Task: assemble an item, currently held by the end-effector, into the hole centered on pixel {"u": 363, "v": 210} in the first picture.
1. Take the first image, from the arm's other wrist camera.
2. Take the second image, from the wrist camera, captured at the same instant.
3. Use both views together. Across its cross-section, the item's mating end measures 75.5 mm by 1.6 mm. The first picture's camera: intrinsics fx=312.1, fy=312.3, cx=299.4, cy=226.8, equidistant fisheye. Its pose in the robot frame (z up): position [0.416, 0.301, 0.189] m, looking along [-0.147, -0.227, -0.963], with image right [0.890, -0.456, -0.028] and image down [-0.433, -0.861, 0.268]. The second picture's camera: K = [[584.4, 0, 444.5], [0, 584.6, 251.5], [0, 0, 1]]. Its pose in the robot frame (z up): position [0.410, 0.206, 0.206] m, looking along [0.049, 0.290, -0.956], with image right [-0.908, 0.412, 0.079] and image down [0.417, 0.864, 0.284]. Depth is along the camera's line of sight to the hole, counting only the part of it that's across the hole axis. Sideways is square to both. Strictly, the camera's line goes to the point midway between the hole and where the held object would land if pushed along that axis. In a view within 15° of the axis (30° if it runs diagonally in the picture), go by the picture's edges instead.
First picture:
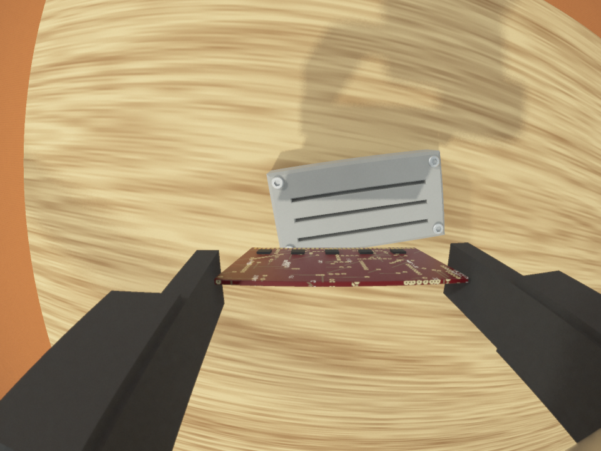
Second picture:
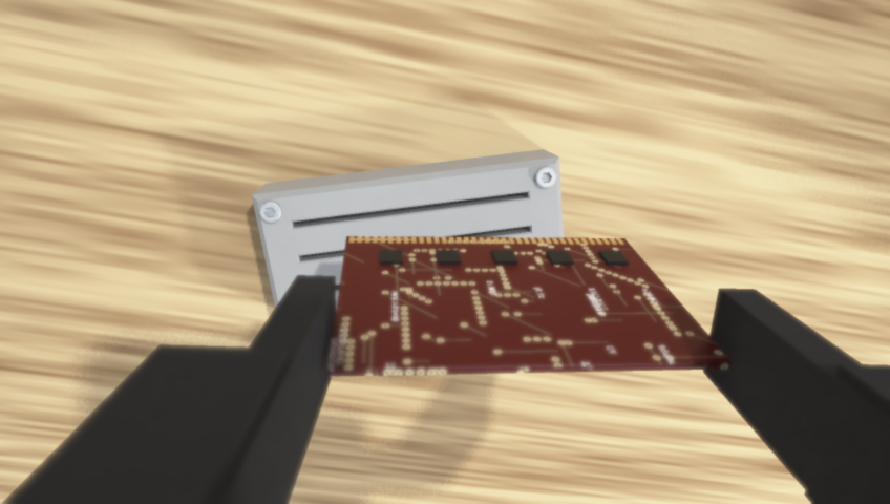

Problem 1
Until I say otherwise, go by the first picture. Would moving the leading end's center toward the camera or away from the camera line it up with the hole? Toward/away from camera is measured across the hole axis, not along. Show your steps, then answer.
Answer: The first picture: leading end at (334, 249), hole at (363, 210)
The second picture: leading end at (488, 239), hole at (415, 244)
Let g be the gap along the axis, d the offset away from the first picture's camera, and s the offset to the right in the first picture
s ≈ -21.1 mm
In the first picture it looks 6.0 mm out along the axis: 0.27 g + 0.94 d + 0.21 s = 6.0
In the second picture it looks 1.1 mm out along the axis: 0.27 g - 0.91 d + 0.3 s = 1.1
Solving: g = 33.0 mm, d = 1.6 mm
Final answer: Toward

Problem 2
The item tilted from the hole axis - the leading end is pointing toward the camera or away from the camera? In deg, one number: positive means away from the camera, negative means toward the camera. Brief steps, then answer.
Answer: Leading end at (334, 249)
50 mm back along its center line: (343, 278)
If it were straight, that would be at (346, 304)
The difference has a component of 23.5 px toward the camera
At about 2.92 px/mm, that's 23.5 / 2.92 = 8.0 mm
Its back end leans asin(8.0 / 50) = 9° that way, so its leading end points away from the camera
Final answer: 9

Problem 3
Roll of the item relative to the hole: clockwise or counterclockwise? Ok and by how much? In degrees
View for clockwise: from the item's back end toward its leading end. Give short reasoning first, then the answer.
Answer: Across its leading end, its midline runs from (255, 249) to (410, 248)
Matched to the hole, that would run from (256, 260) to (410, 237)
So it's rolled about 8° clockwise
Final answer: Clockwise, 8°

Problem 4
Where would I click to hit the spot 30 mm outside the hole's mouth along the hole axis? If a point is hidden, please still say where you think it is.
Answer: (373, 225)

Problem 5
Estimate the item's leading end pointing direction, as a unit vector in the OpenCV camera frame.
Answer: [0.05, -0.10, 0.99]

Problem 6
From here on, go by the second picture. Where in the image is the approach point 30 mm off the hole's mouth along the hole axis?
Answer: (419, 273)

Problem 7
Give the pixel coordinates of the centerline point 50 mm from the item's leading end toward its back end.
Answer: (530, 349)

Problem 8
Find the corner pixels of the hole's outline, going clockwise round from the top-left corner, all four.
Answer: (302, 255), (526, 226), (526, 232), (303, 261)

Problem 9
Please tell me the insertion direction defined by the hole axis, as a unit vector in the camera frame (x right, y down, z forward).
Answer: [-0.08, -0.28, 0.96]

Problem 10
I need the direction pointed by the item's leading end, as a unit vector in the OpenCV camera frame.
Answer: [-0.09, -0.44, 0.89]

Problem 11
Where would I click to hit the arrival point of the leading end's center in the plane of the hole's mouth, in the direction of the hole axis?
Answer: (473, 212)

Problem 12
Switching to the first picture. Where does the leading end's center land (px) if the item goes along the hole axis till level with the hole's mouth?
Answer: (329, 229)

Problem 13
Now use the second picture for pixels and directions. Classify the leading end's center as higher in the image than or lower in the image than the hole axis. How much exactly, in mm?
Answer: Higher, 10.0 mm

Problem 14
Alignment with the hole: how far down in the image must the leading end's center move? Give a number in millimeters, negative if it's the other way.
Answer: 10.0
